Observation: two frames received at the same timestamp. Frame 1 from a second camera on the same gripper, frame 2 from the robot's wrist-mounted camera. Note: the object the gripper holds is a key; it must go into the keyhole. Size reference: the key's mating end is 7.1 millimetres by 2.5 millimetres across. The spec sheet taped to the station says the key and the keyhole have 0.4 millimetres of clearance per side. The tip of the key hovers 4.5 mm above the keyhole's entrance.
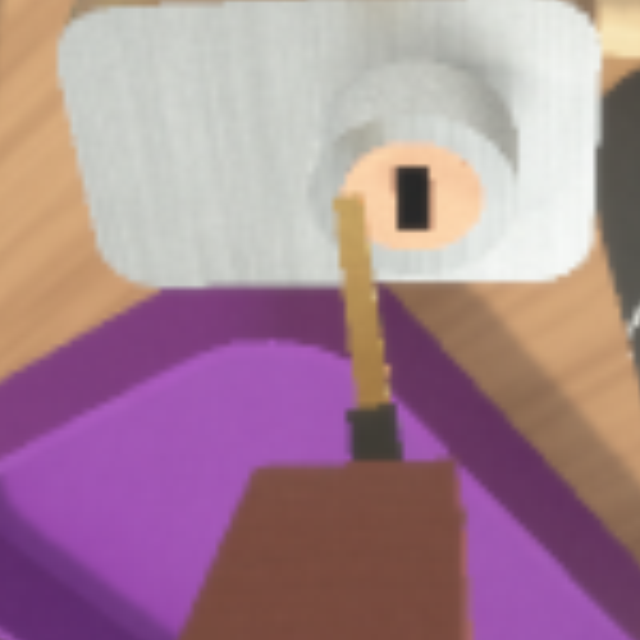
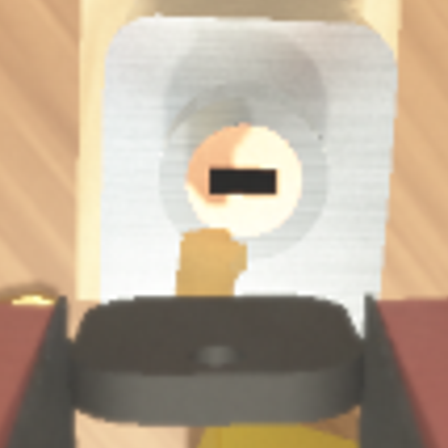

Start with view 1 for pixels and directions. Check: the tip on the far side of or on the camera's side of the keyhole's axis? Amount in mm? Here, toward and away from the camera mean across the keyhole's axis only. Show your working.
View 1: tip at (349, 204), keyhole at (413, 198)
View 2: tip at (215, 238), keyhole at (243, 181)
Let g be the gap along the axis, d the offset away from view 1's camera, and s the offset to the right in view 1
s ≈ -5.7 mm
In view 1 it looks 0.9 mm out along the axis: 0.64 g + 0.77 d + 0.02 s = 0.9
In view 2 it looks -3.7 mm across the axis (right is positive): 0.97 d + 0.25 s = -3.7
Solving: g = 4.4 mm, d = -2.3 mm
Answer: camera's side, 2.3 mm
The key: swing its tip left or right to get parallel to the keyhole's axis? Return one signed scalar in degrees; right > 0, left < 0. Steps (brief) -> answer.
Tip at (349, 204)
30 mm back along its center line: (380, 448)
If it were straight, that would be at (324, 452)
The difference has a component of 55.2 px right
At about 12.91 px/mm, that's 55.2 / 12.91 = 4.3 mm
Its tail end leans asin(4.3 / 30) = 8° that way, so its tip points left
Answer: 8
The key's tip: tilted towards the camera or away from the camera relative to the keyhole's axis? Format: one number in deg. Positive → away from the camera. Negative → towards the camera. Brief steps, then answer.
If it were straight, the key would be seen about 40° from end-on
It's seen about 39° from end-on
Its tail end leans 40 - 39 = 1° towards the camera, so its tip points away from the camera
Answer: 1
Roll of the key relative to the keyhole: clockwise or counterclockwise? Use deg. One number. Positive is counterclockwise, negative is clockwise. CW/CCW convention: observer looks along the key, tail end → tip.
3
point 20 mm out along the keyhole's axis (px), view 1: (403, 348)
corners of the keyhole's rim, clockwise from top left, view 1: (393, 165), (429, 164), (432, 230), (397, 230)
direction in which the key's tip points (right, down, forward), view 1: [-0.15, -0.80, 0.58]
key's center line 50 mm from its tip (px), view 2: (216, 389)
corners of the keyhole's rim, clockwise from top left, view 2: (209, 165), (279, 168), (277, 196), (208, 194)
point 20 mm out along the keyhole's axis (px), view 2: (248, 241)
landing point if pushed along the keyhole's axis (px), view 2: (215, 225)
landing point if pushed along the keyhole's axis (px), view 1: (353, 173)
